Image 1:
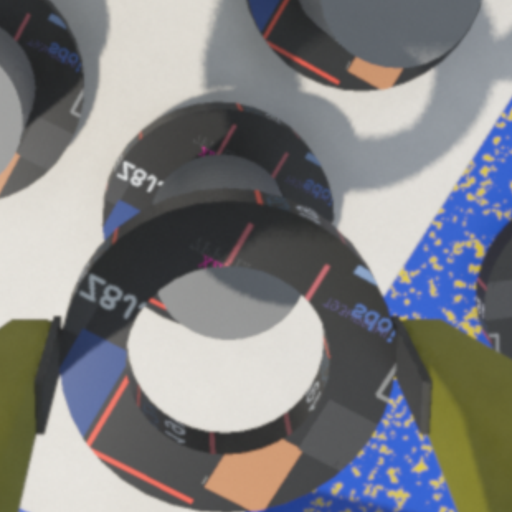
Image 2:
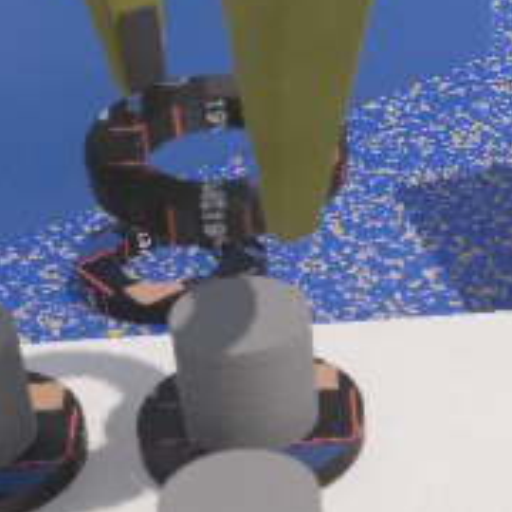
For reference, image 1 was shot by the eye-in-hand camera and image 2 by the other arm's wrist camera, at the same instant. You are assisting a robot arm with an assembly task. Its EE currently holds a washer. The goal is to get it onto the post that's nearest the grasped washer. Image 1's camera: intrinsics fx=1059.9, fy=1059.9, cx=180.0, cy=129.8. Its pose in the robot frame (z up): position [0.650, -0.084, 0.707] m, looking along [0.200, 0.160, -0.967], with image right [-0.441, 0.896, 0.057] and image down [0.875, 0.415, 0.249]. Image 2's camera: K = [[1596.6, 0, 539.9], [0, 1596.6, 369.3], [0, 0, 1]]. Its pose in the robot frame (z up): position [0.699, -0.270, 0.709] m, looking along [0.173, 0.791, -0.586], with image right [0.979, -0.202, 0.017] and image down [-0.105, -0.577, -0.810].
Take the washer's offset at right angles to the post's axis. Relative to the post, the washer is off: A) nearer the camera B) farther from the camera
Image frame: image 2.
A
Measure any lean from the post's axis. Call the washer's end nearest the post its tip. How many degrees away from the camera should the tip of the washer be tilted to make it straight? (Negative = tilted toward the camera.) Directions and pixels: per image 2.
-4°
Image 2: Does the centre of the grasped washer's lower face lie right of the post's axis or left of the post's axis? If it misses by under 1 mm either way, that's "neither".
neither
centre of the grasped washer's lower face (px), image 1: (225, 342)
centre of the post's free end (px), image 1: (231, 268)
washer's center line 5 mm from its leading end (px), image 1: (227, 360)
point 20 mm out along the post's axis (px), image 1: (247, 326)
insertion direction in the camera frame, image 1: [-0.06, -0.25, 0.97]
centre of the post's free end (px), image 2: (240, 313)
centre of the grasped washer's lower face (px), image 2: (220, 168)
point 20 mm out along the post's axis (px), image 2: (228, 209)
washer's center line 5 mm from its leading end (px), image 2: (217, 140)
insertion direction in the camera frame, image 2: [-0.02, 0.81, 0.59]
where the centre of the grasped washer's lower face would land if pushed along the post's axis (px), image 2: (238, 329)
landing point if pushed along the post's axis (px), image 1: (205, 253)
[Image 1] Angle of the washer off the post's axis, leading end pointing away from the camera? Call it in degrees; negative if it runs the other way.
2
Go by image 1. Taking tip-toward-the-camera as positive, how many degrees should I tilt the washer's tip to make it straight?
2 degrees
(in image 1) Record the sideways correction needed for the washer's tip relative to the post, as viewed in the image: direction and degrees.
Left, 3°
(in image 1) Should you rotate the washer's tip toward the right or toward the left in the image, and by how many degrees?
Toward the left, 3°
